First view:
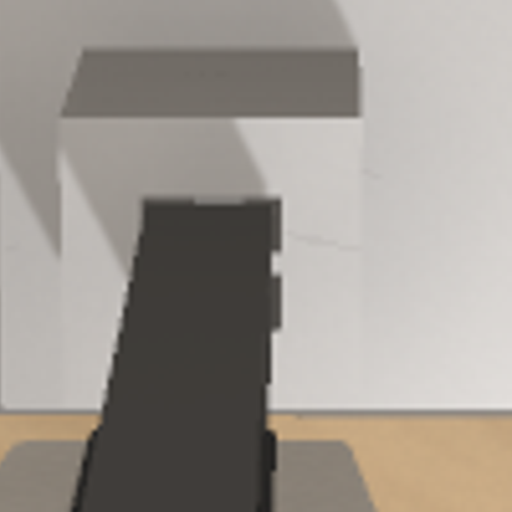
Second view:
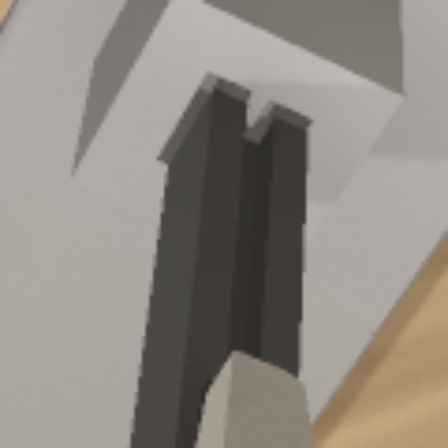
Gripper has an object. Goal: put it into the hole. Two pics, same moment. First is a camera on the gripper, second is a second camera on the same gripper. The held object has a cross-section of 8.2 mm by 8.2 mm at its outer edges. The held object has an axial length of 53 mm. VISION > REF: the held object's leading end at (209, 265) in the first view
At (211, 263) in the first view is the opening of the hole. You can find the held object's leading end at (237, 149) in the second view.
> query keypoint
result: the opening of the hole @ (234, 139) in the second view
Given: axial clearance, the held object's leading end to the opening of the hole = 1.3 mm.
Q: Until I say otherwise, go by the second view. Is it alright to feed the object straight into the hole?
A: Yes. It's lined up and straight, so guide it straight in.
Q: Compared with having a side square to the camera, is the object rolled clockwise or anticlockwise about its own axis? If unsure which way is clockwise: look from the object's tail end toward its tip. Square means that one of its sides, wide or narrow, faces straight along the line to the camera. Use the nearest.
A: Clockwise
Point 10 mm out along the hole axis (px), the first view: (205, 312)
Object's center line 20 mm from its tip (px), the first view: (196, 370)
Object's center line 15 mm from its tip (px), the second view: (227, 260)
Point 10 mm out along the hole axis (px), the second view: (228, 211)
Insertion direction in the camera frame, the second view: [0.02, -0.59, 0.81]
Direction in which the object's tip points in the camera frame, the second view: [0.02, -0.59, 0.81]
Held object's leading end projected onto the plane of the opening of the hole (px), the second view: (238, 140)
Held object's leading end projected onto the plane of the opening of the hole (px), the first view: (210, 259)
